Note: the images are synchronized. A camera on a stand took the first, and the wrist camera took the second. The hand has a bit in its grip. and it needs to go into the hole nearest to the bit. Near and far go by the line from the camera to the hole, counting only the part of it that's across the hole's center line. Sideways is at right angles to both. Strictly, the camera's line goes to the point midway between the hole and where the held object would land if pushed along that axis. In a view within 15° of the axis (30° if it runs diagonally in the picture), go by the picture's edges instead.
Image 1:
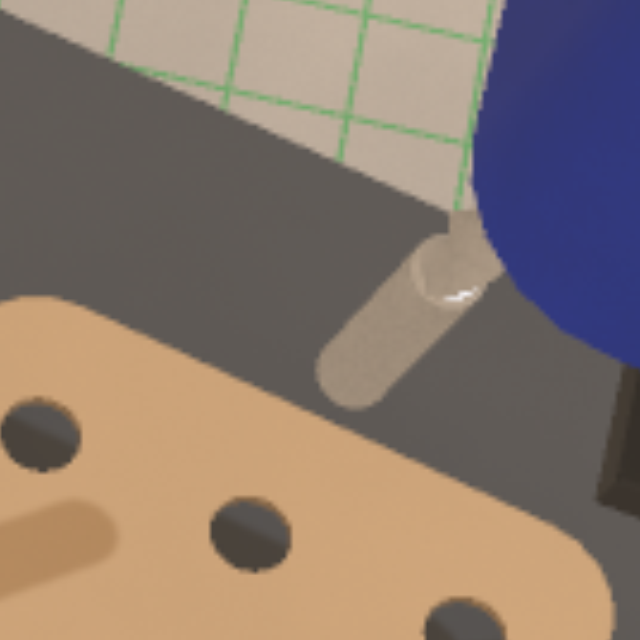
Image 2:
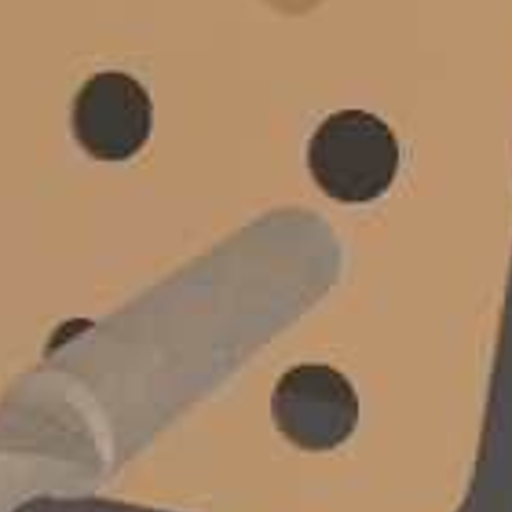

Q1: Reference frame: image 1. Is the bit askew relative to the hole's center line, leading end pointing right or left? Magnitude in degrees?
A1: 8° left
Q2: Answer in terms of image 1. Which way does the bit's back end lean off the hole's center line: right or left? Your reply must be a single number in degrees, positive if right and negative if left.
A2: 8
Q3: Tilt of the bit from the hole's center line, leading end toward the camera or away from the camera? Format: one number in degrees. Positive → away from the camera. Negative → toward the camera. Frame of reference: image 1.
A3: 6
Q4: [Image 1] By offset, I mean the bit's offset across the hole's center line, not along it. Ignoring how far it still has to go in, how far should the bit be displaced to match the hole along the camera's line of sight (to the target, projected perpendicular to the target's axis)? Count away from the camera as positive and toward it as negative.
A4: -5 mm
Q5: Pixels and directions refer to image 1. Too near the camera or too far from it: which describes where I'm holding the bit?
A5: Too far from it.
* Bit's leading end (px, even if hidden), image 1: (350, 375)
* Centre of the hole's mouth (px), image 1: (250, 533)
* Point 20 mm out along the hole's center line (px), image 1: (276, 469)
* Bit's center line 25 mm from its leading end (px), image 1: (407, 315)
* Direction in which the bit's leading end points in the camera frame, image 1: [-0.09, 0.36, 0.93]
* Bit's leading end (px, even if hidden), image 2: (296, 253)
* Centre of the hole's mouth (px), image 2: (352, 156)
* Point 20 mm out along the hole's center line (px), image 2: (306, 175)
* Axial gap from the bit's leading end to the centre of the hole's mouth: 4.1 cm
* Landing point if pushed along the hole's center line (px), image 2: (393, 197)
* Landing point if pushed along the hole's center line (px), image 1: (293, 511)
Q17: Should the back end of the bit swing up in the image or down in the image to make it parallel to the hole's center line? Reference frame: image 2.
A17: Up
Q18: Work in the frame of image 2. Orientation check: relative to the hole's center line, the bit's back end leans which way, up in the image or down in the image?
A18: Down
